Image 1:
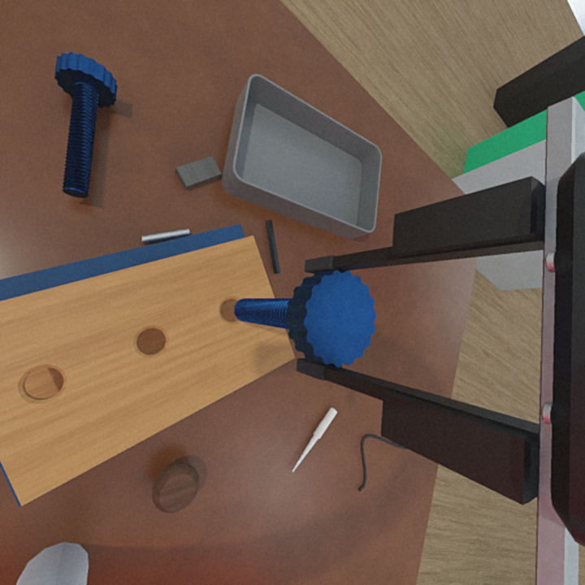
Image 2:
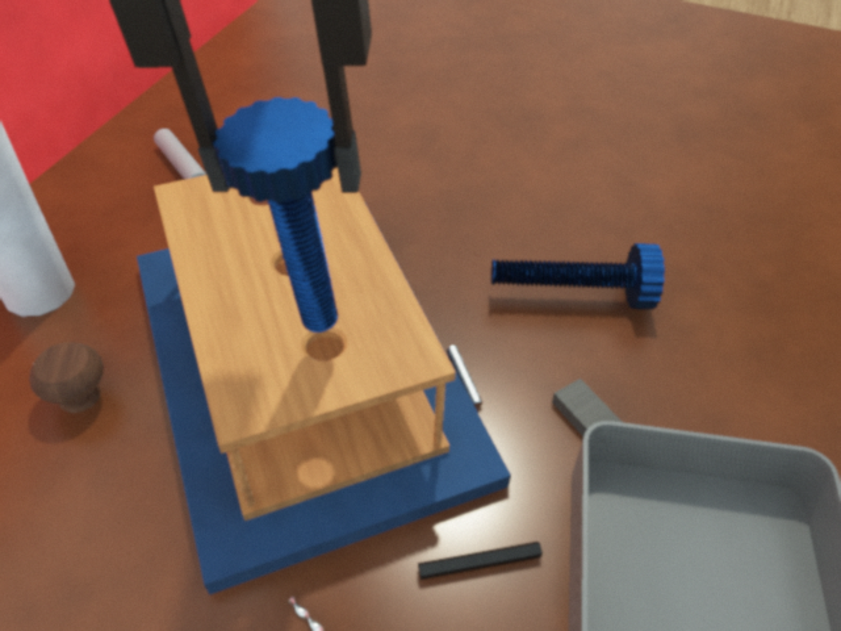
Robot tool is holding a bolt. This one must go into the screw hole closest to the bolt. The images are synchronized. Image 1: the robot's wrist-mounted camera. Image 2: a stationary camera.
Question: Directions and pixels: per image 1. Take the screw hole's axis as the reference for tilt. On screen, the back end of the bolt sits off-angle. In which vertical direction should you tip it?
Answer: Up

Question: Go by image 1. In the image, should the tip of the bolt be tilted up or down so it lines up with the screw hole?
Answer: down

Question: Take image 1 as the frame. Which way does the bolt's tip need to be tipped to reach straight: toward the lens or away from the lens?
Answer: Away from the lens, by 3°.

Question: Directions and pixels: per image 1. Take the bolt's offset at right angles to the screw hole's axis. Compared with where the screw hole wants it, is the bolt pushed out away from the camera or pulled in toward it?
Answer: Pushed out

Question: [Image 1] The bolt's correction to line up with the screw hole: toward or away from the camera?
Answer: Toward

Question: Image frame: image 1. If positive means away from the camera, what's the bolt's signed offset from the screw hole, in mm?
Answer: +2.4 mm
